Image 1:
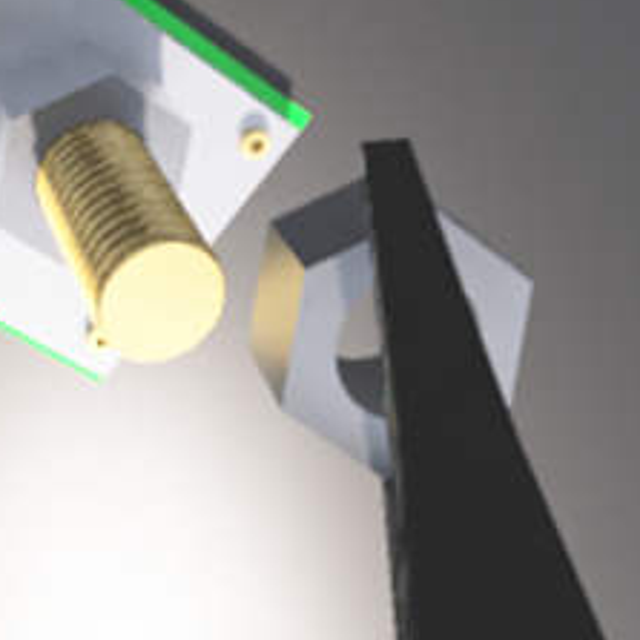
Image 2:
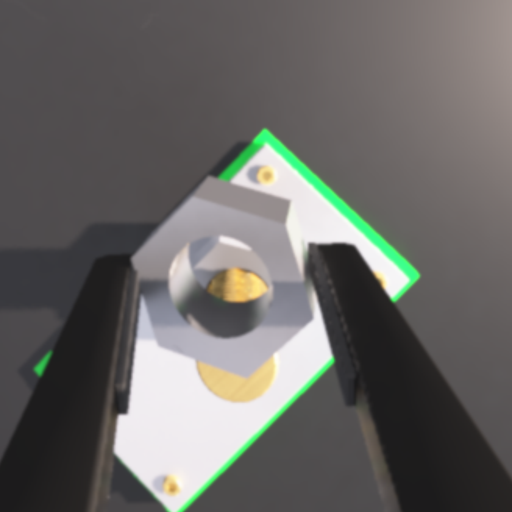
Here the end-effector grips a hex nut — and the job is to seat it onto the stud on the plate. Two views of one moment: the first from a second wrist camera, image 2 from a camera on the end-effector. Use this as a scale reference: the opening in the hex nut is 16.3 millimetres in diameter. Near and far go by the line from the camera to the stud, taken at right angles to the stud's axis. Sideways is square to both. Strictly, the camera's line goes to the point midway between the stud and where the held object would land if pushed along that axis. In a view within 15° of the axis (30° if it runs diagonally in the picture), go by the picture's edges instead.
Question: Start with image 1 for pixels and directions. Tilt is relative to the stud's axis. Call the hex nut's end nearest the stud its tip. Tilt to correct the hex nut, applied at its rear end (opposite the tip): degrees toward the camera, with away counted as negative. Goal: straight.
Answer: -9°
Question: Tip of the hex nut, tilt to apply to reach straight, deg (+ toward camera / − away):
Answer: 9°
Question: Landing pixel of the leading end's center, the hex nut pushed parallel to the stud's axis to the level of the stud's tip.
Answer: (337,256)
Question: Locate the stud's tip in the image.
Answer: (163,302)
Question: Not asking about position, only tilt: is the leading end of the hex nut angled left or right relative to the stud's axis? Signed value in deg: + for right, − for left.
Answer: +1
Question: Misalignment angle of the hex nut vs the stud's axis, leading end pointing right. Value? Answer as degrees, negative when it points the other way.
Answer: +1
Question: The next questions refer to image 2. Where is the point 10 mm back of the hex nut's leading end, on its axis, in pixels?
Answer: (223,278)
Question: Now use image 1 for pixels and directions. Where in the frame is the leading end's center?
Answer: (364,289)
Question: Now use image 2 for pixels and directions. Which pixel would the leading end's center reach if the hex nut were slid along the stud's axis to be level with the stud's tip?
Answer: (233,245)
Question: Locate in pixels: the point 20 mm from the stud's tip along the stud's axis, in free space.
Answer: (235,419)
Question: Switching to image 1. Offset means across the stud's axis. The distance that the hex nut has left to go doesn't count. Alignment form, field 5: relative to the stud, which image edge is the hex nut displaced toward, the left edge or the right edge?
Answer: Right edge
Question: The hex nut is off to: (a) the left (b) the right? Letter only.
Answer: b
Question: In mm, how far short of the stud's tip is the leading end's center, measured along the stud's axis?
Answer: 7 mm
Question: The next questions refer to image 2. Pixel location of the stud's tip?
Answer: (236,362)
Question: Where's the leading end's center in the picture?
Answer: (233,256)
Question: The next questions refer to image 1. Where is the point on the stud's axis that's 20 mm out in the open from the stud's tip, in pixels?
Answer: (221,410)
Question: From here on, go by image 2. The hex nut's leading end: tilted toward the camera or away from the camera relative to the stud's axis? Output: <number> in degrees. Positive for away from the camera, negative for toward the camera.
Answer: -5
